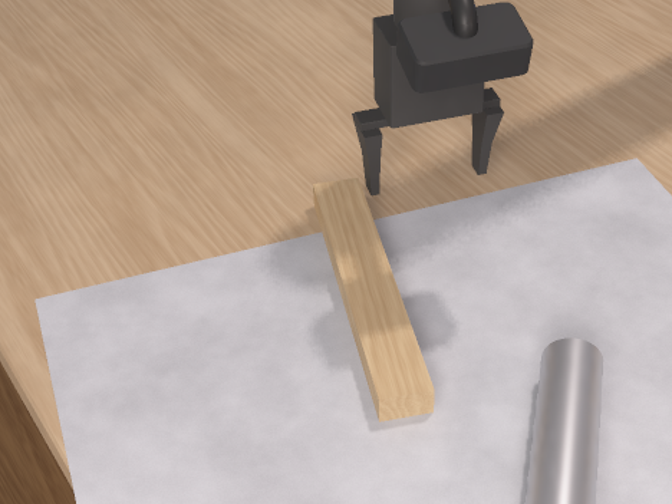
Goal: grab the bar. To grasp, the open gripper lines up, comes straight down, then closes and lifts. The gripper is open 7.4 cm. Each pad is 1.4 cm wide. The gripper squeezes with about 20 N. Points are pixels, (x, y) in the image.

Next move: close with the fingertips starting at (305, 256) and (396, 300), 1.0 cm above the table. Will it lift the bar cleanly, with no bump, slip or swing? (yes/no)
no
